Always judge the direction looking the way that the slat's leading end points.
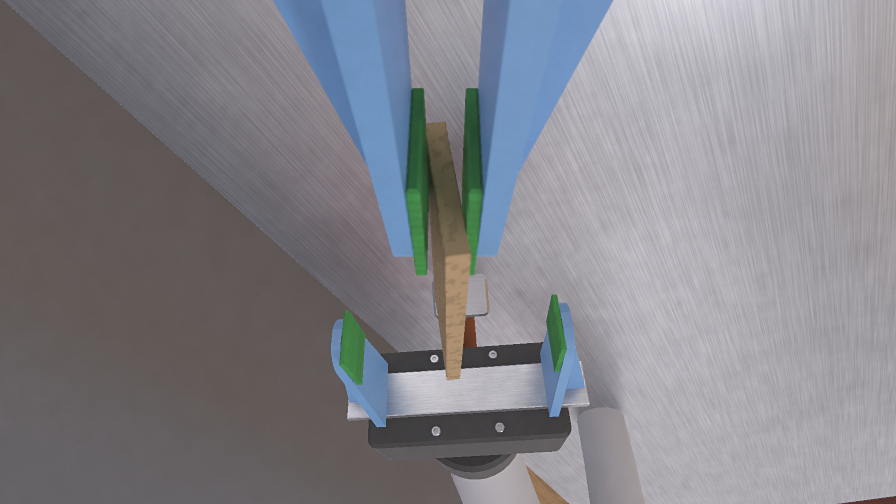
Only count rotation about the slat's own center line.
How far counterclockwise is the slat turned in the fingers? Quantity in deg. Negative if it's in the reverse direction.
+8
